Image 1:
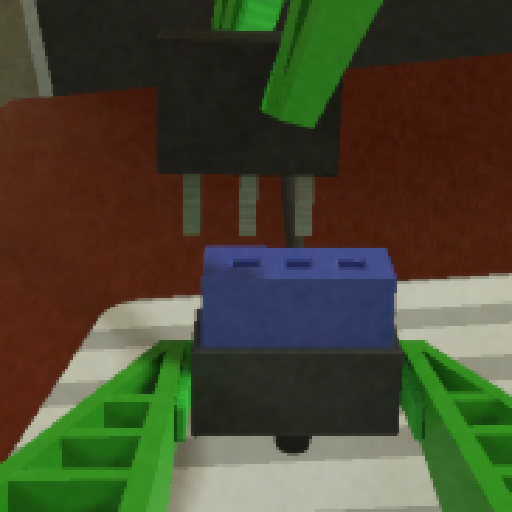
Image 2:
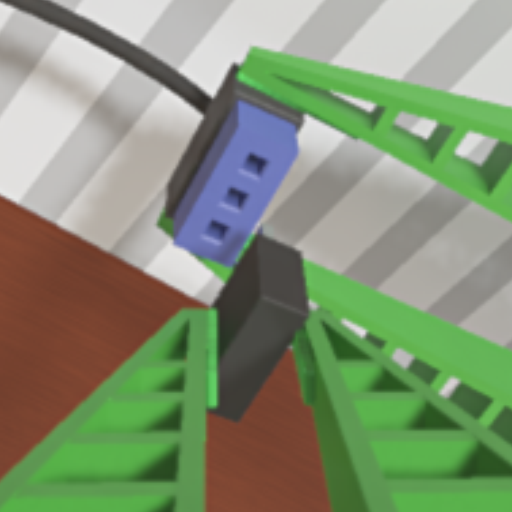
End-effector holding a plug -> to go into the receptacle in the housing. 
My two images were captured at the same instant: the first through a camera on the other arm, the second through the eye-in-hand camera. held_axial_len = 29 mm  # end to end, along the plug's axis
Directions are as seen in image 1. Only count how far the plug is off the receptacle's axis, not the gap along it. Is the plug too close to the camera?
Yes.
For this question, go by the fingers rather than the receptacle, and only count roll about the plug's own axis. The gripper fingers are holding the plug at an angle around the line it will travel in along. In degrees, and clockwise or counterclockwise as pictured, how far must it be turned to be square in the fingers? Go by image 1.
26 degrees, counterclockwise
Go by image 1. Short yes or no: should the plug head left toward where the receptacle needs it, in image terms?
No
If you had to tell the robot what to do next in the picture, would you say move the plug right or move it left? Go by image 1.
I'd say move it right.
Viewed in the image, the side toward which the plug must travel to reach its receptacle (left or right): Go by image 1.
Right
